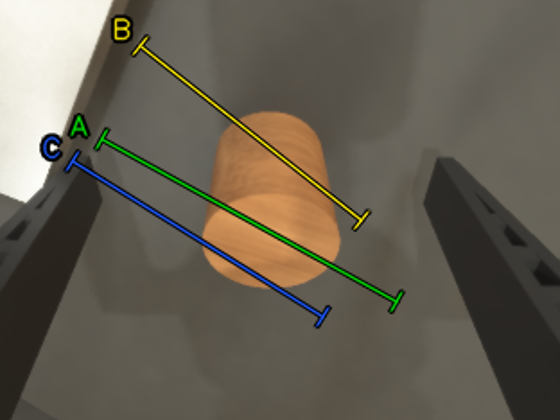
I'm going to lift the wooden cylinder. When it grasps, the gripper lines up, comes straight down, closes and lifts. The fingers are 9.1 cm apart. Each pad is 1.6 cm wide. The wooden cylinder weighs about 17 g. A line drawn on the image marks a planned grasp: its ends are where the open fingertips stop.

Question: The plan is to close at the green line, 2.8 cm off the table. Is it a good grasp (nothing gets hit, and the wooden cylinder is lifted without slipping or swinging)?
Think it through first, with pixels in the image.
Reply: Open fingertips: [101, 139] and [396, 301]
Way in: clear.
The fingers overlap it by 0.6 cm from their tips.
Width at the pads: 3.1 cm
Once gripped, the pads press on it head-on.
Weight: about 17 g
Center of mass: [269, 195], 0.1 cm horizontally from the middle of where it's gripped
The pads can hold that.
Answer: Yes
